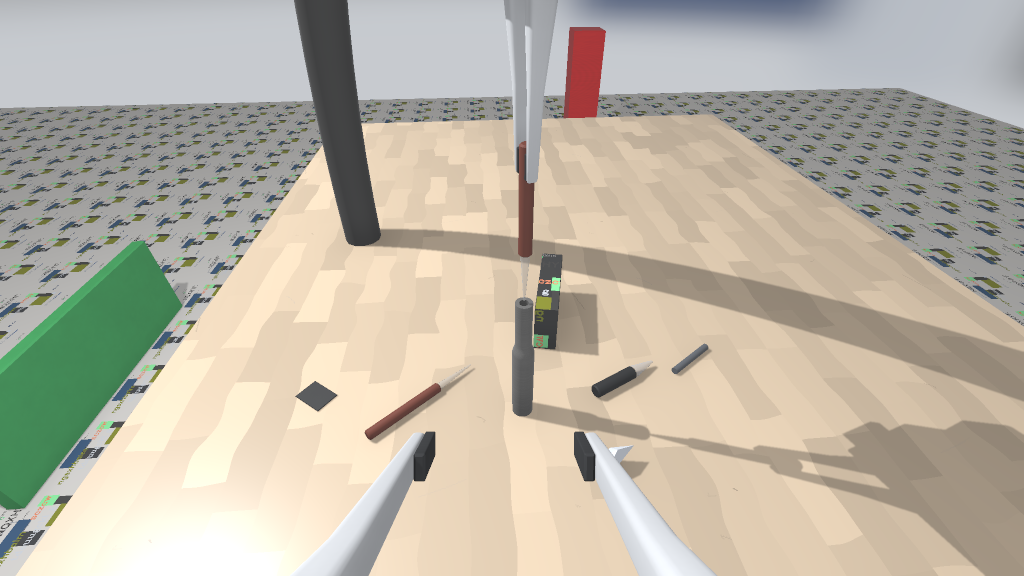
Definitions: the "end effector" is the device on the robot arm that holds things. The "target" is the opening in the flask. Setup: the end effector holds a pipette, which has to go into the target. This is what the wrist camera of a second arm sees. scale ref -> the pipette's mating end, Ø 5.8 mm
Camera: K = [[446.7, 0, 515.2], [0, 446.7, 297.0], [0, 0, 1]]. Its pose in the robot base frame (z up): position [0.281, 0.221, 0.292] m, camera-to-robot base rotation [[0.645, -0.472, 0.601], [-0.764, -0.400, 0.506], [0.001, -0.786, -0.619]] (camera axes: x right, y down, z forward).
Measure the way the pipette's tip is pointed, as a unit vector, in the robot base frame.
[0.00, 0.00, -1.00]
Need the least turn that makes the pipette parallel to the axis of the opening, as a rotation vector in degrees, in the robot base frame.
[0, 0, 0]
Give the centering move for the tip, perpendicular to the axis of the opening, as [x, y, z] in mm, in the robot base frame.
[0.2, 0.2, 0.0]
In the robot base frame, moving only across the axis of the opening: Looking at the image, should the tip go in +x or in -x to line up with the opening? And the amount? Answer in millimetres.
+x, 0.2 mm
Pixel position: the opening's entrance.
(524, 302)
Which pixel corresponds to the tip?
(524, 300)
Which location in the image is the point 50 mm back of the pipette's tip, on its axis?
(525, 233)
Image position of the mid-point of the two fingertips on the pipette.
(525, 176)
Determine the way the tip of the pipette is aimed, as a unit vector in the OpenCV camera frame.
[0.00, 0.79, 0.62]
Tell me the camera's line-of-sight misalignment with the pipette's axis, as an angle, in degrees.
51.4°
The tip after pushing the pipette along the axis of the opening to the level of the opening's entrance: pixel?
(524, 303)
